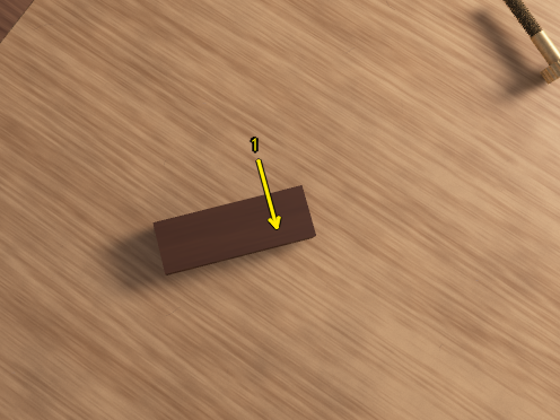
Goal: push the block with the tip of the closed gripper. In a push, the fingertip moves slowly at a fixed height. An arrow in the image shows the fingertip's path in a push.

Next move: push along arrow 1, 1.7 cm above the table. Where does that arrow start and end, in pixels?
From (258, 160) to (276, 227)

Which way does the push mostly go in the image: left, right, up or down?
down

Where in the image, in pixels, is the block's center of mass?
(234, 230)

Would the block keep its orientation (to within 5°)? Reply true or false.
false
